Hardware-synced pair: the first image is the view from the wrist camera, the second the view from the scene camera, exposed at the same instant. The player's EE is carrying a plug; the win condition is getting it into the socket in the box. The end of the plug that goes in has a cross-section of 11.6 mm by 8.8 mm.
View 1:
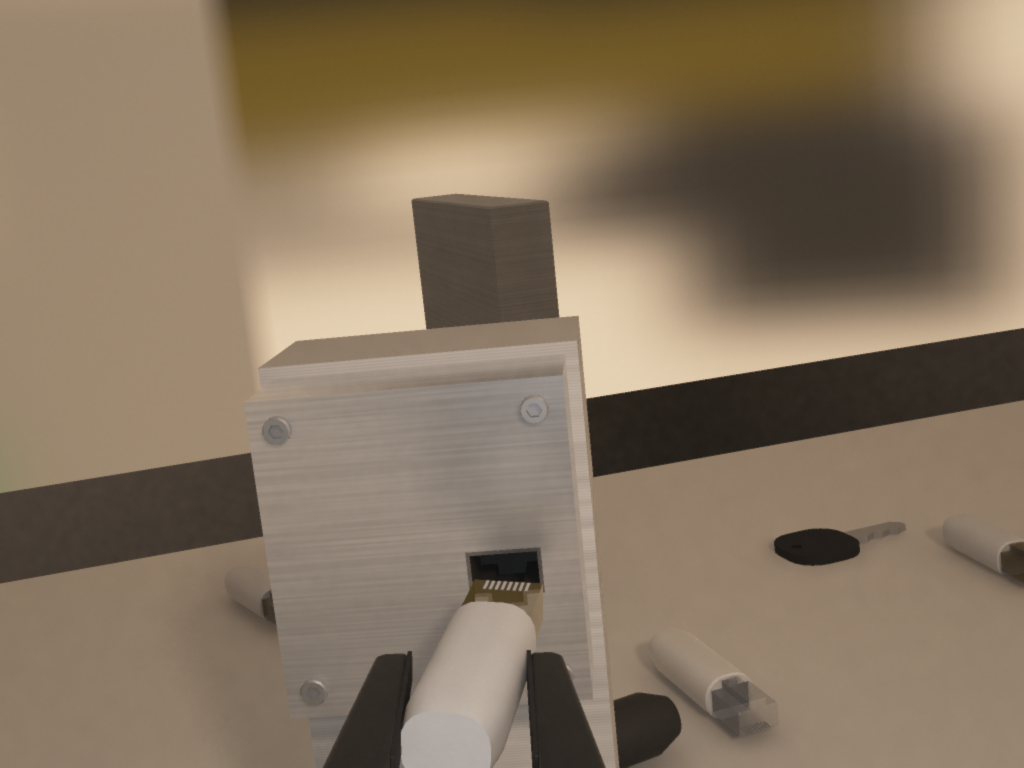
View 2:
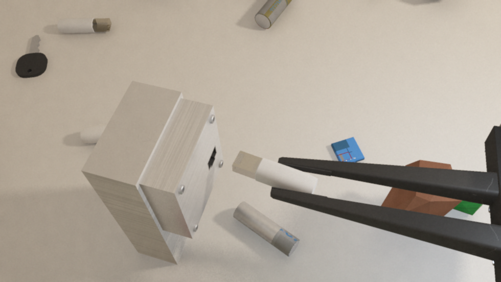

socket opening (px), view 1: (505, 572)
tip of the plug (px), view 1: (509, 599)
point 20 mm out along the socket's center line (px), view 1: (496, 616)
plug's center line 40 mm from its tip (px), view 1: (460, 714)
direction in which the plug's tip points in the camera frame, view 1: [0.16, -0.22, 0.96]
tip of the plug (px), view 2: (236, 160)
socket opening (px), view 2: (212, 158)
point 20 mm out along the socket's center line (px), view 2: (243, 165)
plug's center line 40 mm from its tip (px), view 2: (298, 183)
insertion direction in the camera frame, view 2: [-0.95, -0.23, 0.20]
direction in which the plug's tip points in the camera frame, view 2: [-0.92, -0.32, 0.24]
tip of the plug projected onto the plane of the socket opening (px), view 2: (213, 154)
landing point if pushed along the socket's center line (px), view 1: (514, 567)

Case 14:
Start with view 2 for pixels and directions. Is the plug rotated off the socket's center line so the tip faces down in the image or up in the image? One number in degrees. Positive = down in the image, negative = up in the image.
-5

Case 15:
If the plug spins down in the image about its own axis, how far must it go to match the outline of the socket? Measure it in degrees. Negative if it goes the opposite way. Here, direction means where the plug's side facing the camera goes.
5

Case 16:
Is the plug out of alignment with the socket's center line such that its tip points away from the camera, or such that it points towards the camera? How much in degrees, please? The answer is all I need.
away, 2 degrees

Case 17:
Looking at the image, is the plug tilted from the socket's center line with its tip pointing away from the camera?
yes
